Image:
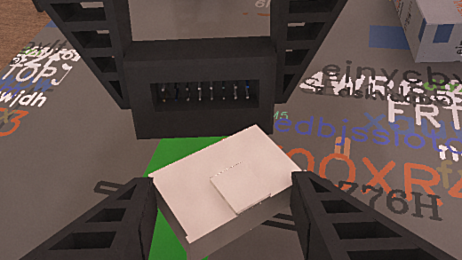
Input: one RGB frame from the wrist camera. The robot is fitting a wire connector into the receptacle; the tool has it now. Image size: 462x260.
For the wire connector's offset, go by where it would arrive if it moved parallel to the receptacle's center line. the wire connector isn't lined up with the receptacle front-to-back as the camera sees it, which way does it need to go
forward, toward the camera
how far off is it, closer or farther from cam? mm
farther, 7.0 mm
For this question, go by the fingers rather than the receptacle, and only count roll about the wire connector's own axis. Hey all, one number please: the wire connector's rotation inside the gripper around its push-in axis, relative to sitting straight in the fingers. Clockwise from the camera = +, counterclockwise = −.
4°
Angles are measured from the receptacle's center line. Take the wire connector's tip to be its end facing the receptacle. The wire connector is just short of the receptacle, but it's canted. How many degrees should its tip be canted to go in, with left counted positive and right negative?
-33°
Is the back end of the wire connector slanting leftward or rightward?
It slants rightward.
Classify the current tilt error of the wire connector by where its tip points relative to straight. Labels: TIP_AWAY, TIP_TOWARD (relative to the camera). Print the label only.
TIP_TOWARD
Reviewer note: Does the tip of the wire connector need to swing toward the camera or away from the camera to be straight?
The tip needs to swing 10° away from the camera.
